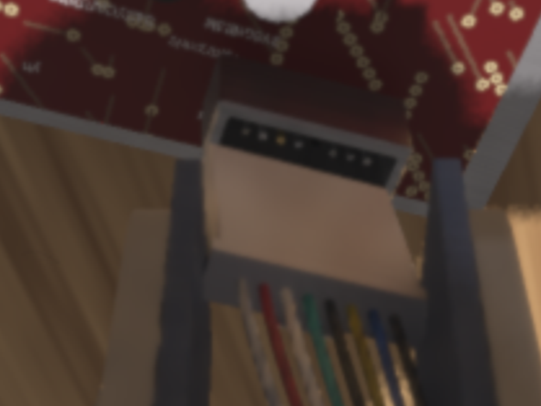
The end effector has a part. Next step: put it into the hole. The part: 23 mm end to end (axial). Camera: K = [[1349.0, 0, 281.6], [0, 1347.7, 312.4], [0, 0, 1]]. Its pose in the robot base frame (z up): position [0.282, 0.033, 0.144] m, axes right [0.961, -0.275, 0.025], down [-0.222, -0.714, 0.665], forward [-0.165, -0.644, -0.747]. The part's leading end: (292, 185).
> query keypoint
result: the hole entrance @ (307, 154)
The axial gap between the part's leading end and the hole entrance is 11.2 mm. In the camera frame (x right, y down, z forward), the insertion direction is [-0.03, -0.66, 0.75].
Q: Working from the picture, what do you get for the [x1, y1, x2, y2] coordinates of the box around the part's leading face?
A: [195, 141, 388, 226]

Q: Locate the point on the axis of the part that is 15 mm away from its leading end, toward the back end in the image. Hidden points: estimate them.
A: (309, 257)

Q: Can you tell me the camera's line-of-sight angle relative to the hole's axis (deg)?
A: 35.1

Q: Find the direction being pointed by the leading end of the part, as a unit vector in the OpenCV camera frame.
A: [-0.09, -0.52, 0.85]

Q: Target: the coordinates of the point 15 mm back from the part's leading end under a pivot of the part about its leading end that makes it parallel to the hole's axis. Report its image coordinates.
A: (297, 282)

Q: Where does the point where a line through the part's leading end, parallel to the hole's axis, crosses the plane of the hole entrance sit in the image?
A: (289, 122)

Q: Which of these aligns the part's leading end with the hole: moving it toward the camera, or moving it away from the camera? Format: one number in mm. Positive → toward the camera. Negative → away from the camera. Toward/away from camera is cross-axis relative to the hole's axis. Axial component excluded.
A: -4.3

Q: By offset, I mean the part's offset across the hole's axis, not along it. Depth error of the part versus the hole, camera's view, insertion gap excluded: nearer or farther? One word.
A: nearer

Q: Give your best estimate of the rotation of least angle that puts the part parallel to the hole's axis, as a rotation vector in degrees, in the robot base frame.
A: [9, -7, 0]

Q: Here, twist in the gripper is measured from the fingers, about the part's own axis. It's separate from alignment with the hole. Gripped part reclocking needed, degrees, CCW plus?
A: +18.2°

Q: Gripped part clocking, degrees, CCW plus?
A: -18.2°

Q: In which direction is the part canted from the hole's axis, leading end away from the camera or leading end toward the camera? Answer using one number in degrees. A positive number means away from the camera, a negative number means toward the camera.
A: +9.9

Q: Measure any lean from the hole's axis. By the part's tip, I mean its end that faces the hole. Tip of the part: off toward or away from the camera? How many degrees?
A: Away, 9.9°

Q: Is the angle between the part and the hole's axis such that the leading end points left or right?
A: Left

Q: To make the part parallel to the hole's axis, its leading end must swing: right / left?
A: Right

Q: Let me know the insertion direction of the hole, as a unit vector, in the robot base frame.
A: [0.00, 0.00, -1.00]
